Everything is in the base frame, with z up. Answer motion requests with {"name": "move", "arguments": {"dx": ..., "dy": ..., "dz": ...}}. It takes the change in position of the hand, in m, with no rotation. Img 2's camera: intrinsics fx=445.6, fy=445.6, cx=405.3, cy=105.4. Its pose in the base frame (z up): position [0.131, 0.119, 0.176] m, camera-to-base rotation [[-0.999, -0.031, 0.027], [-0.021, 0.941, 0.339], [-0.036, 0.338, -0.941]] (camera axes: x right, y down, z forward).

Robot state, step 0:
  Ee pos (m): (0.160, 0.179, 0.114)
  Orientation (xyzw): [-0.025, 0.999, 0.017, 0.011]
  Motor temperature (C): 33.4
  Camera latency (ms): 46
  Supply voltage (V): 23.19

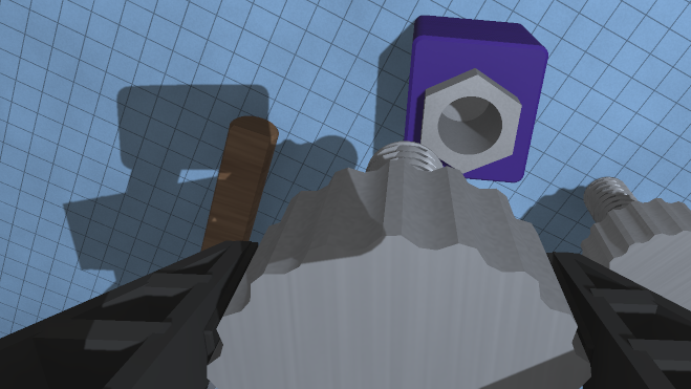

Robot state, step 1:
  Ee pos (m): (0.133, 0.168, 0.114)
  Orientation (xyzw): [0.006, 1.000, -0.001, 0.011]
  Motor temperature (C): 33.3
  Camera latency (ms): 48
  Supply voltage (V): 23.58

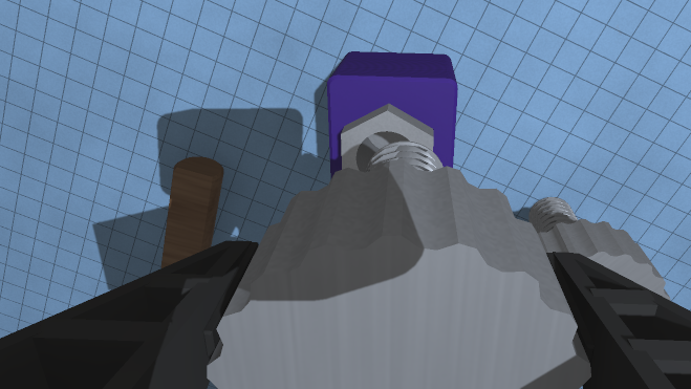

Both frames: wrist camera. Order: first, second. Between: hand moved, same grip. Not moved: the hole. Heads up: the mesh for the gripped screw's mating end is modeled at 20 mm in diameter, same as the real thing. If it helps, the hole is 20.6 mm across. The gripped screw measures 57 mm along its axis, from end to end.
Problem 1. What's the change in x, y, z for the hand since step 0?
(-0.027, -0.011, 0.000)
